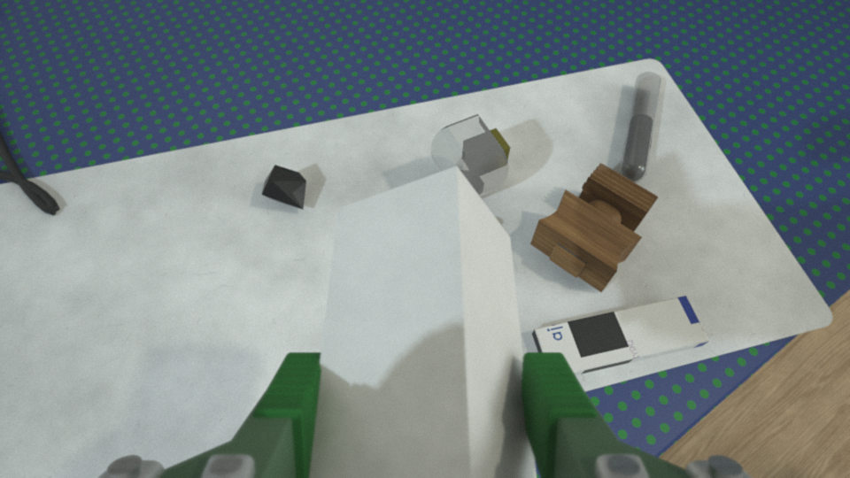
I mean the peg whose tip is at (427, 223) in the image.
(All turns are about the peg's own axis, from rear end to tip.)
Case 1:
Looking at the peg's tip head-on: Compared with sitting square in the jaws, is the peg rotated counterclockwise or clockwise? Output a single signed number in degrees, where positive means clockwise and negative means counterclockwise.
29
